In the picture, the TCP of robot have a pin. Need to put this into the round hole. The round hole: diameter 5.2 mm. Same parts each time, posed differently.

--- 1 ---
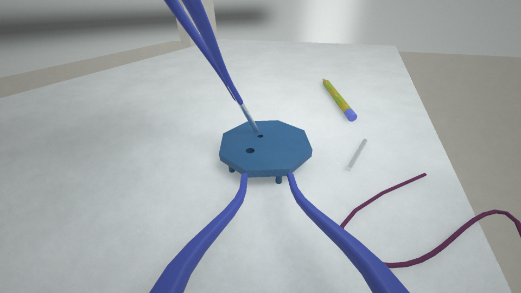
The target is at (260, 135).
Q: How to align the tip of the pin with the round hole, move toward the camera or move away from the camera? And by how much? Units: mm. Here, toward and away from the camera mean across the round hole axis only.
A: Toward, 6.2 mm

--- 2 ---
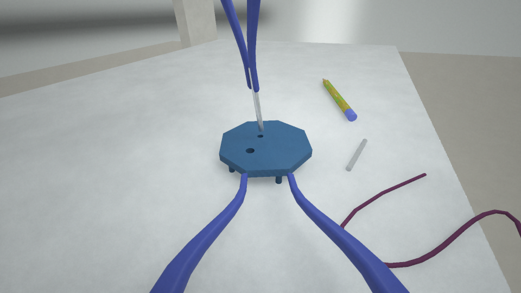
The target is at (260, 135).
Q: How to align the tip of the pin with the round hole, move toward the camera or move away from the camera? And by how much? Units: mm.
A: Away, 6.4 mm

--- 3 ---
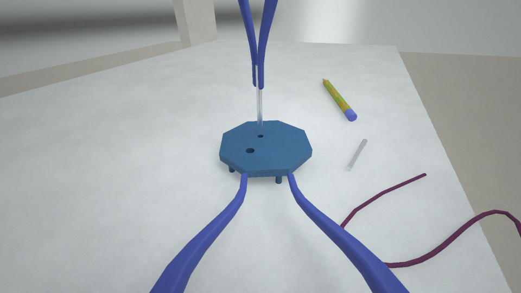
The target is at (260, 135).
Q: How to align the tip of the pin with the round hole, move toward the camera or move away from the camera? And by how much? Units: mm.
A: 0.0 mm

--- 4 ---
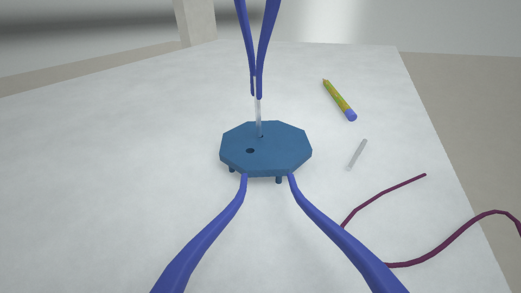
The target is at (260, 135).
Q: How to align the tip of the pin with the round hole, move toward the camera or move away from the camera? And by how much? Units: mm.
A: Away, 3.3 mm

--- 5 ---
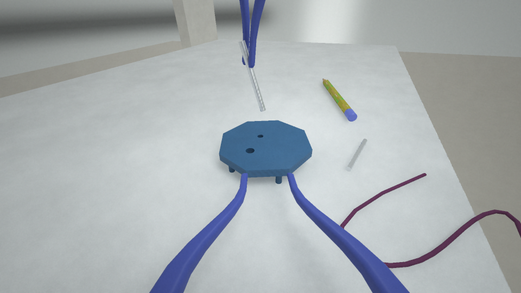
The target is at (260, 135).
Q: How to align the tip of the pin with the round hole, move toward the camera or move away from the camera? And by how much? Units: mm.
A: Away, 5.5 mm

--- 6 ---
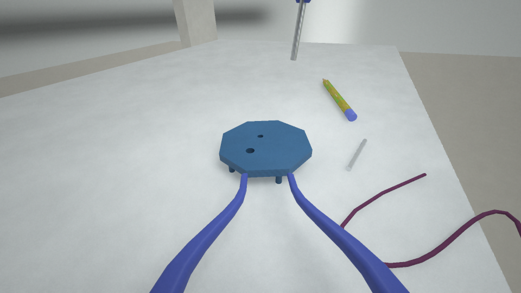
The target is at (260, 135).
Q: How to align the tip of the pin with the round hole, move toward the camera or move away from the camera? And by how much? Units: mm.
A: Toward, 7.3 mm

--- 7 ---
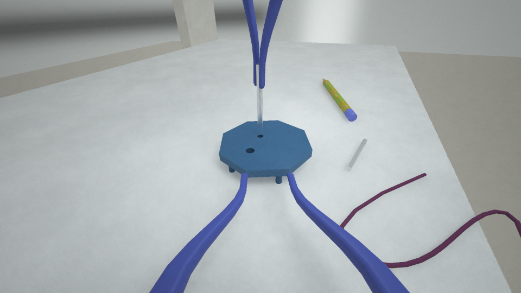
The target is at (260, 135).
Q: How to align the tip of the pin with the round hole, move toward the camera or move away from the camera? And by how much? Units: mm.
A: Toward, 0.2 mm

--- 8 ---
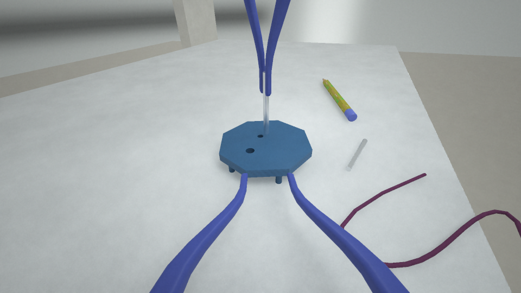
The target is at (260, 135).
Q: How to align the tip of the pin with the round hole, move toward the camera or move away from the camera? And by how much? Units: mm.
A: Away, 3.2 mm
